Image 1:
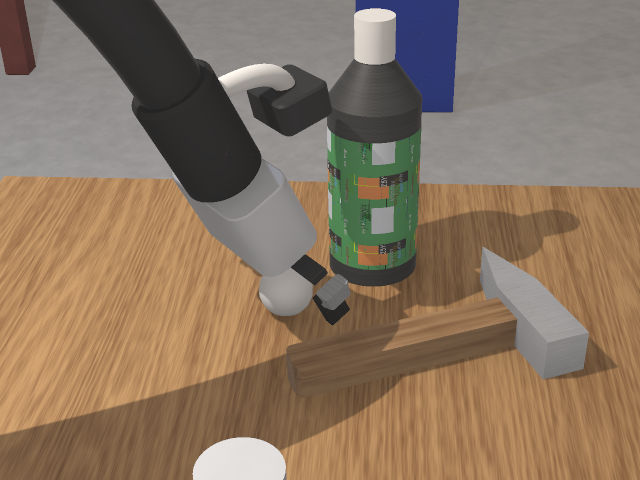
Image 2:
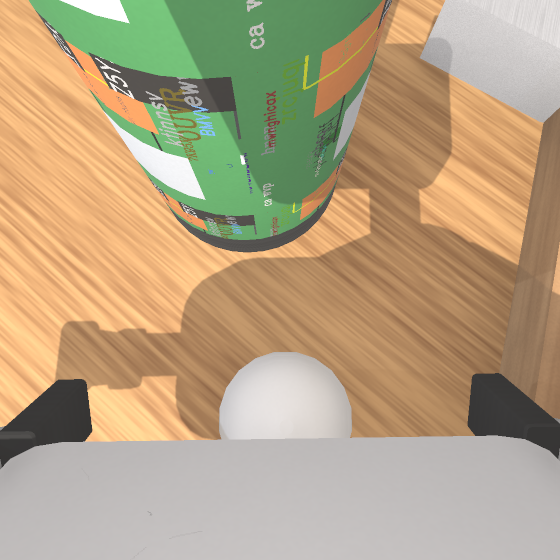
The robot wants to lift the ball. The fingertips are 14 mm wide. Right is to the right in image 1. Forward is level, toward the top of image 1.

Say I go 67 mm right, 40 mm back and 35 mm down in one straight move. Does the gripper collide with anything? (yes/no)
yes
